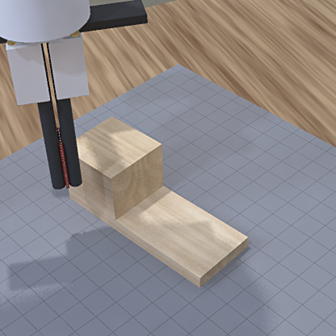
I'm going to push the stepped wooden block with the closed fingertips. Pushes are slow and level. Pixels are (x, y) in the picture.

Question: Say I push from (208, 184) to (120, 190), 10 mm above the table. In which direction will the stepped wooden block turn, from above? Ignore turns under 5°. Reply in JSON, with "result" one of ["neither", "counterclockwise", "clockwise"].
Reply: {"result": "counterclockwise"}
